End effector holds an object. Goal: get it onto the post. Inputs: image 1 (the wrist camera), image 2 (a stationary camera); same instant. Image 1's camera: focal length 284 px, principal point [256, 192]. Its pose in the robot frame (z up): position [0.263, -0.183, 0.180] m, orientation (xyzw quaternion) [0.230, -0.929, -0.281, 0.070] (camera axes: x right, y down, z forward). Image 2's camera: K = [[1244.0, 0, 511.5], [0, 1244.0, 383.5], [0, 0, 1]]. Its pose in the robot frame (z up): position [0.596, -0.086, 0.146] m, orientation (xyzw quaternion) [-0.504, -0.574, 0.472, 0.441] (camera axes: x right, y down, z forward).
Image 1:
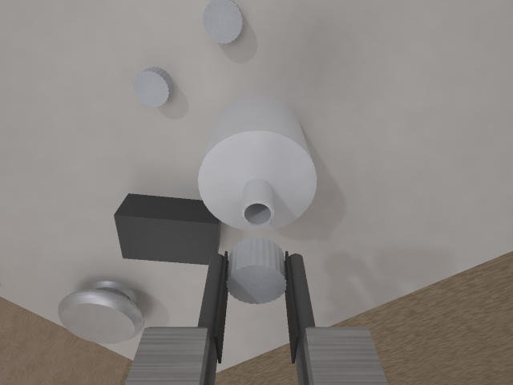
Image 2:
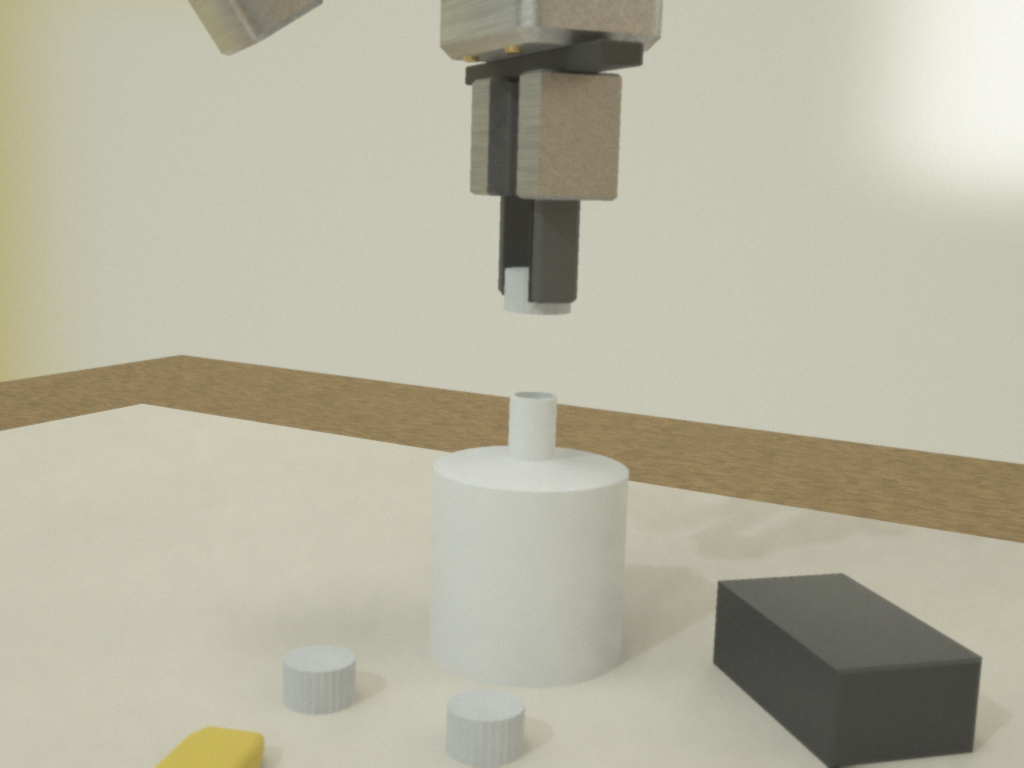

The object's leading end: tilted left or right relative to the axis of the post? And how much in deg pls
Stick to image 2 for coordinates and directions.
0°
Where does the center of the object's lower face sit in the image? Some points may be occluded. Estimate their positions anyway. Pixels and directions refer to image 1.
[256, 257]
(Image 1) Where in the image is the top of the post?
[257, 214]
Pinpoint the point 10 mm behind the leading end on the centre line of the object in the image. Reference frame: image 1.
[256, 280]
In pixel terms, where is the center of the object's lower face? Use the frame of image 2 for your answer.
[537, 311]
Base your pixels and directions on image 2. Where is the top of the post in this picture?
[533, 395]
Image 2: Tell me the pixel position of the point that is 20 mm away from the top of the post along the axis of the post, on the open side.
[535, 329]
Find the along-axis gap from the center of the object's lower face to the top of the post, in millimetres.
26 mm
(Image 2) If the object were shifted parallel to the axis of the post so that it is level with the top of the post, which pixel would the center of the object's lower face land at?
[534, 395]
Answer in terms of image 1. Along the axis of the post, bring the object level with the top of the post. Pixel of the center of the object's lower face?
[256, 214]
